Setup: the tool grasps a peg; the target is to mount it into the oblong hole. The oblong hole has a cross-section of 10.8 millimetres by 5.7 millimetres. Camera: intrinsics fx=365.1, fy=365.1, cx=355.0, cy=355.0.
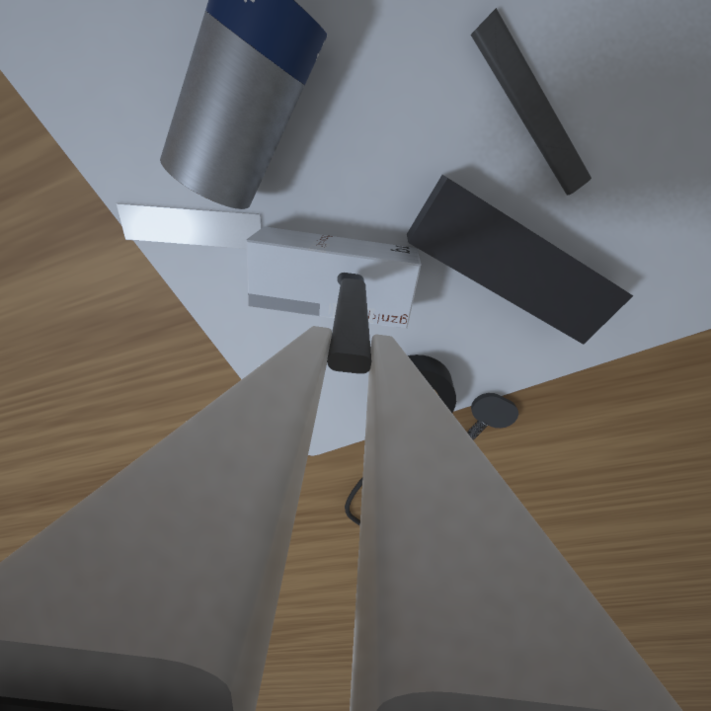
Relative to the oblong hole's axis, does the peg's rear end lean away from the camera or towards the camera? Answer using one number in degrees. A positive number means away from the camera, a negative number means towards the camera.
-7
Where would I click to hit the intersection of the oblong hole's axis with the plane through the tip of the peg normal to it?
(348, 287)
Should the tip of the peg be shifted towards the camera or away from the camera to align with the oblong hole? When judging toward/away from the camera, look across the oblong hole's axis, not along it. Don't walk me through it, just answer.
away
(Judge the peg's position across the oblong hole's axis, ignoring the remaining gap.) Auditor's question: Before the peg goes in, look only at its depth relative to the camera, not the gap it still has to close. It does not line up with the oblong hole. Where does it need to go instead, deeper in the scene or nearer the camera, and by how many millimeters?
Deeper in the scene, 1.3 mm
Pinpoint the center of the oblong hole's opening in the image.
(350, 280)
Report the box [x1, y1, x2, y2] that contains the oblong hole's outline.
[337, 272, 364, 288]
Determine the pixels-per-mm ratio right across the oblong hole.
2.5
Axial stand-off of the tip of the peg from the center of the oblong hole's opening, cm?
0.79 cm
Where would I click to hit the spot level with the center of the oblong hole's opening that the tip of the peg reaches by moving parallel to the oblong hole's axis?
(354, 277)
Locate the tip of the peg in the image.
(353, 284)
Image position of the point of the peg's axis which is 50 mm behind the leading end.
(350, 334)
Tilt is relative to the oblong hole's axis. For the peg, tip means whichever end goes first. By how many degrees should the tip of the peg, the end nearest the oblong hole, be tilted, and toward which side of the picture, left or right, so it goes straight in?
2° to the right
